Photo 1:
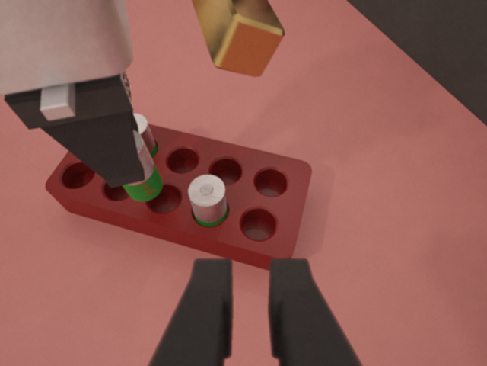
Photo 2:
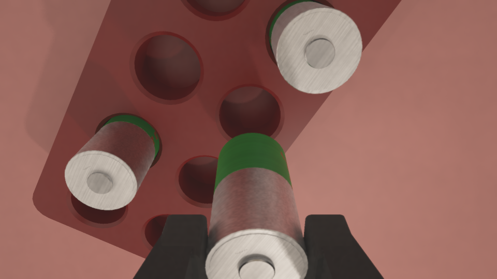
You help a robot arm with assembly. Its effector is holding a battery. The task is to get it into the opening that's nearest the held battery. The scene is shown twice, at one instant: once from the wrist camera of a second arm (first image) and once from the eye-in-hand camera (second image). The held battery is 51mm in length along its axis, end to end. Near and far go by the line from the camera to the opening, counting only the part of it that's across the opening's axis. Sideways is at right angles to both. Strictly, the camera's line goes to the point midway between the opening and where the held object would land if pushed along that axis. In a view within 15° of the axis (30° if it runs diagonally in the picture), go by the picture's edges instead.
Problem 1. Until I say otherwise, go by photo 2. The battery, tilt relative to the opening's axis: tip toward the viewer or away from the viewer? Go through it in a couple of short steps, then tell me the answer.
If it were straight, the battery would be seen about 30° from end-on
It's seen about 32° from end-on
Its rear end leans 32 - 30 = 2° away from the viewer, so its tip points toward the viewer
Answer: toward
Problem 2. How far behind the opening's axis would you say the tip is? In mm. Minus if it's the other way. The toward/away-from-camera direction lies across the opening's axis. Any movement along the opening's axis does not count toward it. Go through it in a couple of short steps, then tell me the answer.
Photo 2: tip at x=252, y=162, opening at x=249, y=117
Photo 1: tip at x=145, y=186, opening at x=164, y=197
Let g be the gap along the axis, d the offset away from photo 2's camera, and s the offset to the right in photo 2
s ≈ 0.6 mm
In photo 2 it looks 17.2 mm out along the axis: 0.38 g + 0.93 d - 0.01 s = 17.2
In photo 1 it looks 13.0 mm out along the axis: 0.53 g + 0.15 d - 0.83 s = 13.0
Solving: g = 22.9 mm, d = 9.2 mm
Answer: 9.2
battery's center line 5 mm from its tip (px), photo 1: x=143, y=182
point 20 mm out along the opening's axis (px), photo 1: x=158, y=184
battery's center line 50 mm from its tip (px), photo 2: x=256, y=269
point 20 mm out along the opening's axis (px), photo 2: x=250, y=137
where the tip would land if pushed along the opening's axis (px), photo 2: x=251, y=137
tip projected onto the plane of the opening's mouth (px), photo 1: x=152, y=200
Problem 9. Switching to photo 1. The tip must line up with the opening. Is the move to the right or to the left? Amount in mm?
right, 9.3 mm
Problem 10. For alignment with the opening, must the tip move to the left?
no
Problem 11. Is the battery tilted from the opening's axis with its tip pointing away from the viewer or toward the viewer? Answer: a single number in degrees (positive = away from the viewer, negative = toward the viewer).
0
